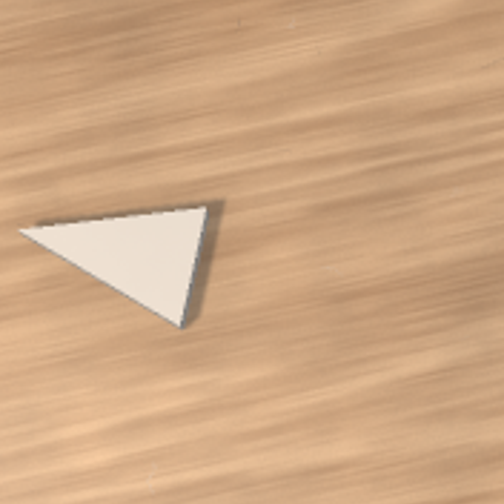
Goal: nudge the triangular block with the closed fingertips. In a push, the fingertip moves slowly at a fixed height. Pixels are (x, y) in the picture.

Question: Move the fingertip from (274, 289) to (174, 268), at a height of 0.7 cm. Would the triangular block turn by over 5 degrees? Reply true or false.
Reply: false
